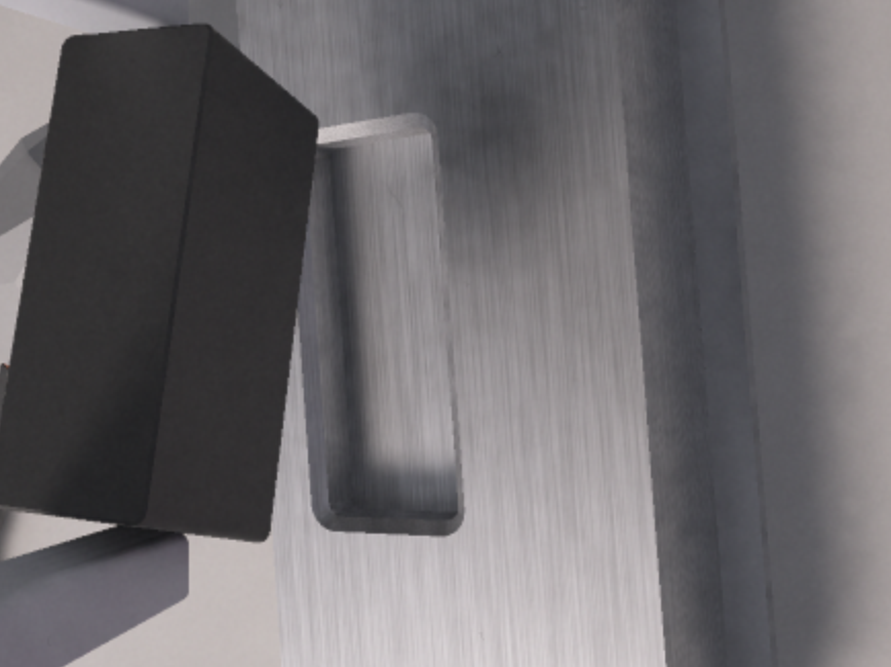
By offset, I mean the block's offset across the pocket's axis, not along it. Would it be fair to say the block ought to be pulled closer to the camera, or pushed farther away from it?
pulled

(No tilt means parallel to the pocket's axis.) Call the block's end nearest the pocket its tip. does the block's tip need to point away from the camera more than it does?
no

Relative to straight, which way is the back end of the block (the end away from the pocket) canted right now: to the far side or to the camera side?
Camera side

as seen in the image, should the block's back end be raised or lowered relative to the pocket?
it should be lowered.

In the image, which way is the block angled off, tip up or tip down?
Tip down

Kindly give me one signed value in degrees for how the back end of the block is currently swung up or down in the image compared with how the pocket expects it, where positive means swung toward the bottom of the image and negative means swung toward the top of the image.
-14°

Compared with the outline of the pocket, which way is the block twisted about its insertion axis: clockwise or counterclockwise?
It's twisted clockwise.

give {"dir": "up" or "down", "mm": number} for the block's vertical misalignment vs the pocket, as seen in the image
{"dir": "up", "mm": 2.4}

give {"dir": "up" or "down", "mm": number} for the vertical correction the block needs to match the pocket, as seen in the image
{"dir": "down", "mm": 2.4}
